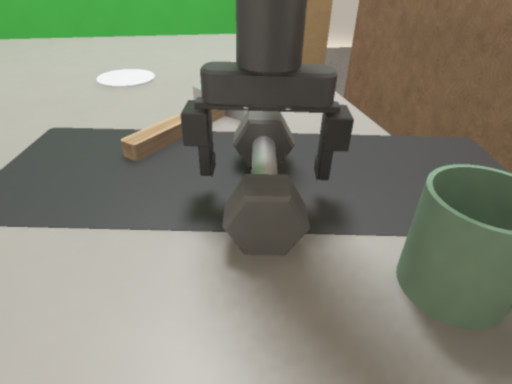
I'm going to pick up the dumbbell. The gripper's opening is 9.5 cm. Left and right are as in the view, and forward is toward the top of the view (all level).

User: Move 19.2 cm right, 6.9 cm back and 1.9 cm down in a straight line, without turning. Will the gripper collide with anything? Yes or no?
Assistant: Yes
